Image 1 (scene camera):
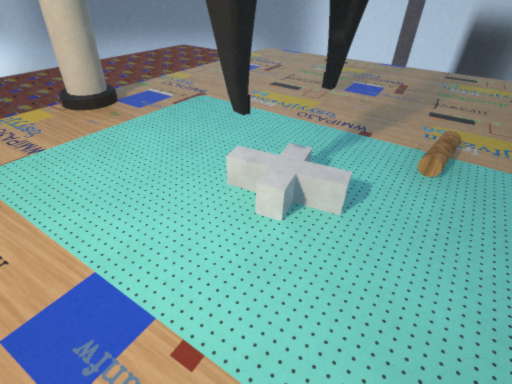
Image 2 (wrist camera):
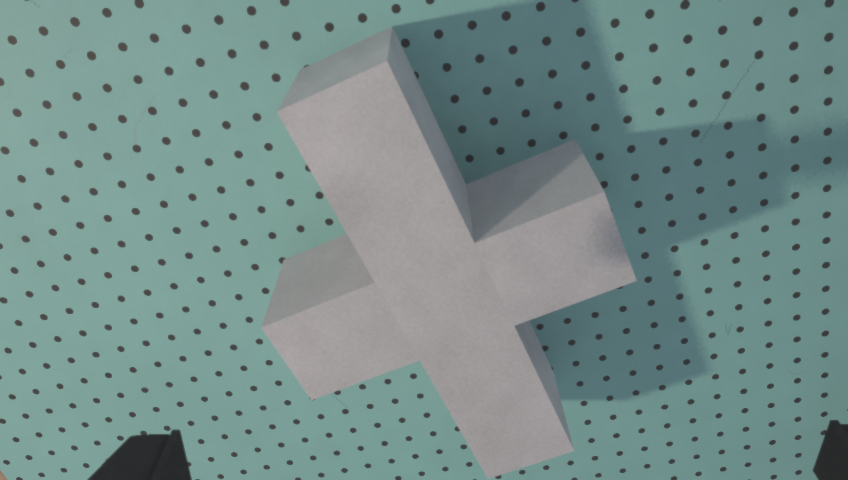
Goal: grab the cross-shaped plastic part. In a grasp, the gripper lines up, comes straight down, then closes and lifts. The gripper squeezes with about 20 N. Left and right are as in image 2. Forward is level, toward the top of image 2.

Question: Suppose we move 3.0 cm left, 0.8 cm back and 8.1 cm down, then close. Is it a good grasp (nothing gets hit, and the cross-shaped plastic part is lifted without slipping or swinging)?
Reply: No.

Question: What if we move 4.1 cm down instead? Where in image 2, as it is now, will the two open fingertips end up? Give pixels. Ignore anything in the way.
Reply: (240, 316) and (727, 309)

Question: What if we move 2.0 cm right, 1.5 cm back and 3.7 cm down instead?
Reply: (333, 380) and (808, 373)
